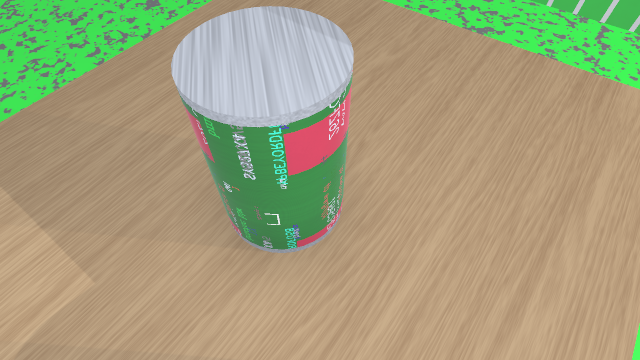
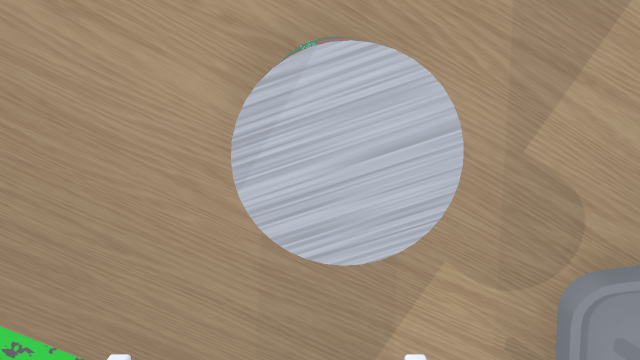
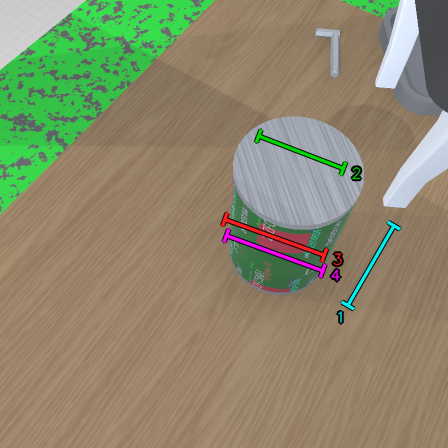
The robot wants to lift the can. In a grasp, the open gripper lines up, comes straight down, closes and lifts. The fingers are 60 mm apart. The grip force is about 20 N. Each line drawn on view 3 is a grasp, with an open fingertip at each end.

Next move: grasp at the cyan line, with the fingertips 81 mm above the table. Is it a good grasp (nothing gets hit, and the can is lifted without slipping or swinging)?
No
